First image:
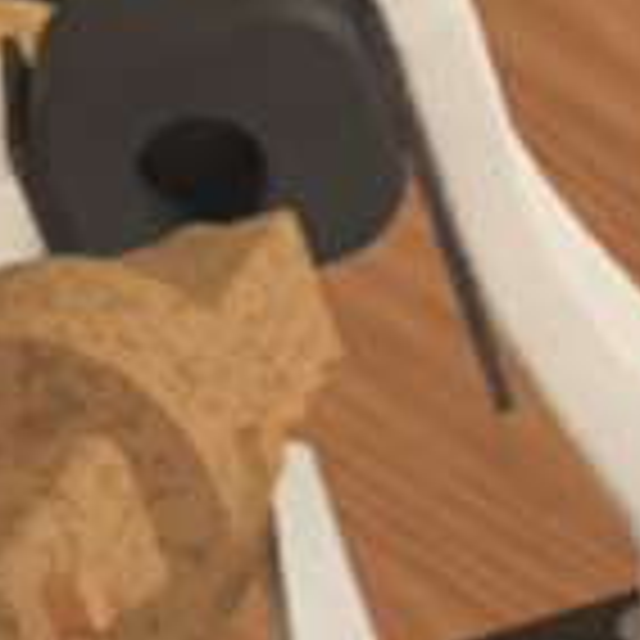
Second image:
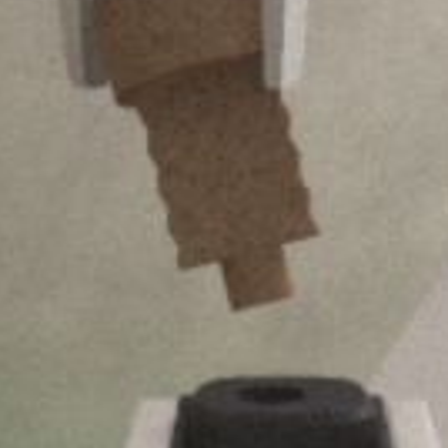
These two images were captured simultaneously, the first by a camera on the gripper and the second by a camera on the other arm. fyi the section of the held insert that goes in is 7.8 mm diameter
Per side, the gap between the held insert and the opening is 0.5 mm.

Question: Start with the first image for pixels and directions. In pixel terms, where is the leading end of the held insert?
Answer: (210, 283)
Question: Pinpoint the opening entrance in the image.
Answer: (201, 180)
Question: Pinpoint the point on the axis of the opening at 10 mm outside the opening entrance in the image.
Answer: (208, 242)
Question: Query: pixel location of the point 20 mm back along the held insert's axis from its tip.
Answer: (119, 404)
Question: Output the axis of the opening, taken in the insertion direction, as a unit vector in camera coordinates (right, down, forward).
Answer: [0.00, -0.46, 0.89]
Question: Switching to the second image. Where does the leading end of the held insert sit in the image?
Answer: (263, 304)
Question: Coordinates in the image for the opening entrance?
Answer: (269, 394)
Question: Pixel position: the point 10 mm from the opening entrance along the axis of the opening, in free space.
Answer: (269, 314)
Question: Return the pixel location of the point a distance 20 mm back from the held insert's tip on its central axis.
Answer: (221, 140)
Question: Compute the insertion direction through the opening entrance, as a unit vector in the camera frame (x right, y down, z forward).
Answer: [0.00, 0.98, 0.20]
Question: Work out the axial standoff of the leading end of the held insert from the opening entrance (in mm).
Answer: 12
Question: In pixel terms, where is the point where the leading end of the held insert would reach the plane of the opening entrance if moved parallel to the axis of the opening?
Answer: (263, 398)
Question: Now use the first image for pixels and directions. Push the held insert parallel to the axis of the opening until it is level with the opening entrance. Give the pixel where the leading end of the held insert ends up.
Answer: (201, 210)
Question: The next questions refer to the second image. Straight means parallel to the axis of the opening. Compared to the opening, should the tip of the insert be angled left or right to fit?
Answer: Left.
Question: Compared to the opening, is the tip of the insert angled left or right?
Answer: Right.
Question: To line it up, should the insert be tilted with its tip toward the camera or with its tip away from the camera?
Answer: Tilt it 10° with its tip away from the camera.
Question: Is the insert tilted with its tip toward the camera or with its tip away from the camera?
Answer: It's tilted 10° with its tip toward the camera.
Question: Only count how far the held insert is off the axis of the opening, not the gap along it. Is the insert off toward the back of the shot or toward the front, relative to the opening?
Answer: Toward the front
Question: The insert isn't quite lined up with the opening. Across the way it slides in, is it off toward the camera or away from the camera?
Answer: toward
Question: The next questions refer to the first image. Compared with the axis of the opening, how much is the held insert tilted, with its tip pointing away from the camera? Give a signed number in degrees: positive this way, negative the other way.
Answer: 6
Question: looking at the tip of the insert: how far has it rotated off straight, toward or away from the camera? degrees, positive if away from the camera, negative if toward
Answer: +6°
